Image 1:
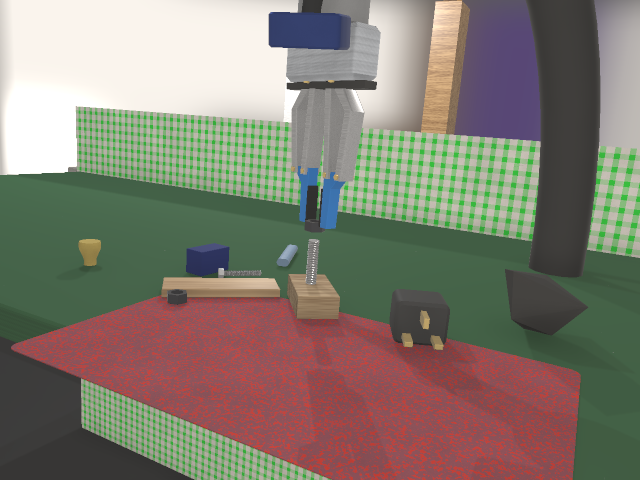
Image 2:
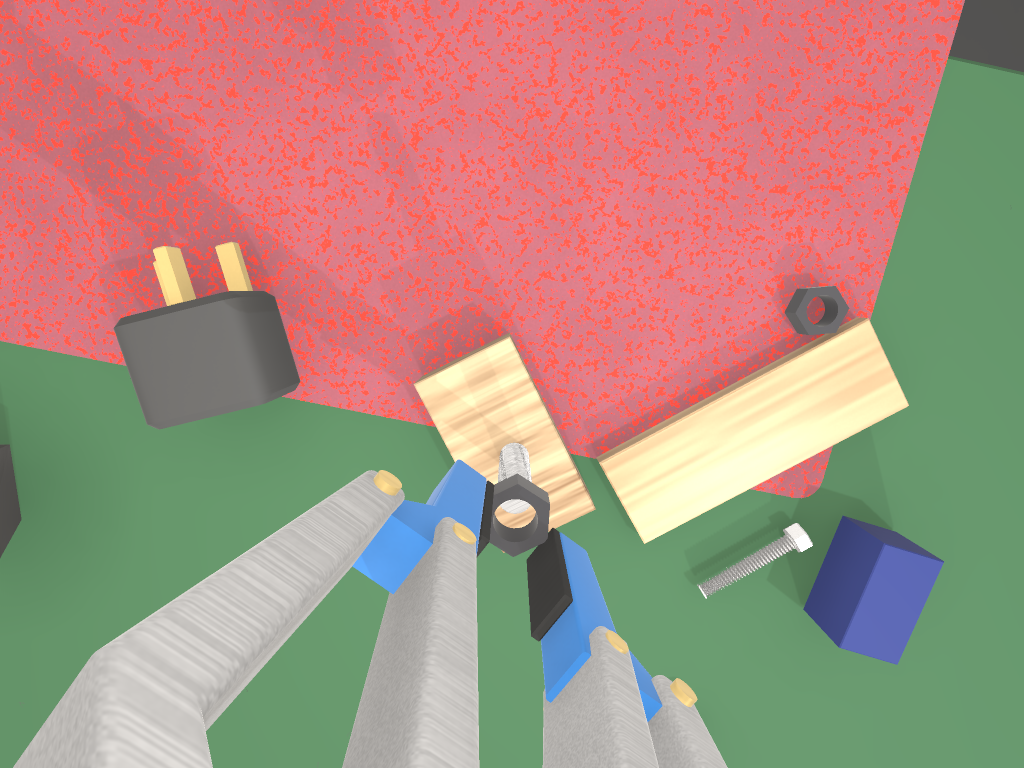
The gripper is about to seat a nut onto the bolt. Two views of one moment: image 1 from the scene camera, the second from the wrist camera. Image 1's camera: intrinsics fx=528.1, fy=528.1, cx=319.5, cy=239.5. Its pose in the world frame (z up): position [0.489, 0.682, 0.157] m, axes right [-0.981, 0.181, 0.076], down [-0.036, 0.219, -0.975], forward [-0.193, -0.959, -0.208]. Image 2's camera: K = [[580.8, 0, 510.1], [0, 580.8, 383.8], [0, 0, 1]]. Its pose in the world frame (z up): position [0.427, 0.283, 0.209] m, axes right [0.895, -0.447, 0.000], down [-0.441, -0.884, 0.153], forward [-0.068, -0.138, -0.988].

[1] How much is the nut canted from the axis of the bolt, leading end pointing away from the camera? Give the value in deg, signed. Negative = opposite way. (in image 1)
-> 0
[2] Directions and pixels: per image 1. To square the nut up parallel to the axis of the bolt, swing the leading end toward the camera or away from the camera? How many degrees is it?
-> 0°
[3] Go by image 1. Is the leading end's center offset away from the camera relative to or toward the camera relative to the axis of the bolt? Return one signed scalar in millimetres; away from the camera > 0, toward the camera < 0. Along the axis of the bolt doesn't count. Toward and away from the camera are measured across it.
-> -0.2
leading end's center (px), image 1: (314, 230)
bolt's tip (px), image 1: (314, 240)
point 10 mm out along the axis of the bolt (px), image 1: (314, 229)
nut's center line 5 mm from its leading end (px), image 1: (315, 225)
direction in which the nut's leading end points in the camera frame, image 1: [-0.08, 0.98, 0.21]
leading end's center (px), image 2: (515, 508)
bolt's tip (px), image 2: (515, 497)
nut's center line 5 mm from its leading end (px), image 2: (515, 515)
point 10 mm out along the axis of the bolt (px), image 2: (515, 510)
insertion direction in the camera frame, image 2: [0.00, -0.15, 0.99]
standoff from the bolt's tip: 8.5 mm
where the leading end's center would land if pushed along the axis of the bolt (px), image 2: (514, 496)
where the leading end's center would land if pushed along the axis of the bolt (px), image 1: (314, 240)
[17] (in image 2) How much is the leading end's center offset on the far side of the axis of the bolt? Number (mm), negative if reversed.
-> -0.2
